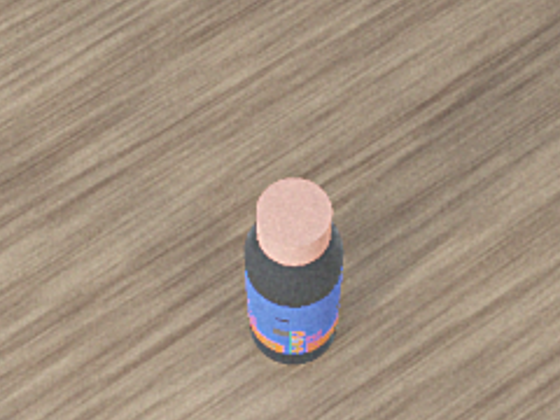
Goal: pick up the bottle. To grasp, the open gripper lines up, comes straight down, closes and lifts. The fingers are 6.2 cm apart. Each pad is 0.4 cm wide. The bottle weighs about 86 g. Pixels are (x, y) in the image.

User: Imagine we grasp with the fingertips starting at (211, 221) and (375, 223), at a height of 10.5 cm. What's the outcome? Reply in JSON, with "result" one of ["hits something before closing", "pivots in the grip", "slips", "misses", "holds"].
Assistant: {"result": "holds"}
